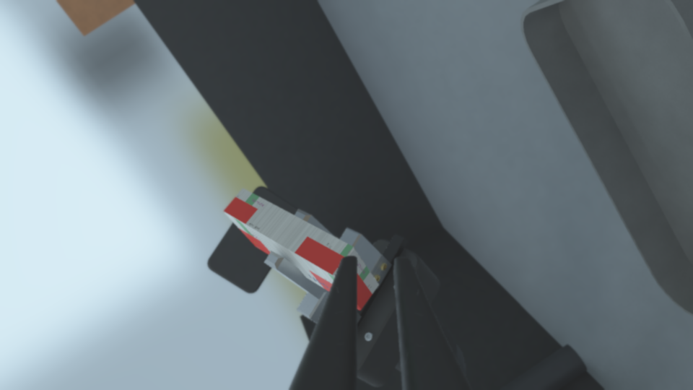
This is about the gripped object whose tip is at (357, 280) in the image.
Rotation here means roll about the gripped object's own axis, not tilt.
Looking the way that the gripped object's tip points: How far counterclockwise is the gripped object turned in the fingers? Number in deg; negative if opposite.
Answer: 8
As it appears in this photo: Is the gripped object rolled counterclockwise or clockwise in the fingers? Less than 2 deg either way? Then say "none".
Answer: clockwise
